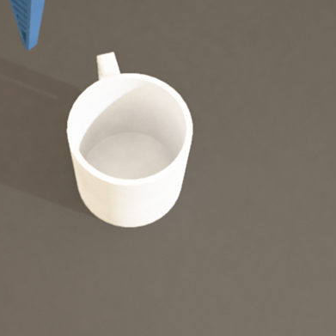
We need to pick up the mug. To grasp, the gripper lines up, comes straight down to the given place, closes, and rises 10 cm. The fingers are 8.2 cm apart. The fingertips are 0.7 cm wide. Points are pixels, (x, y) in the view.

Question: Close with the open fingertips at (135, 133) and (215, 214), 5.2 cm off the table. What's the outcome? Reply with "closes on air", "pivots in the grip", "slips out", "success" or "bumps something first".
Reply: success
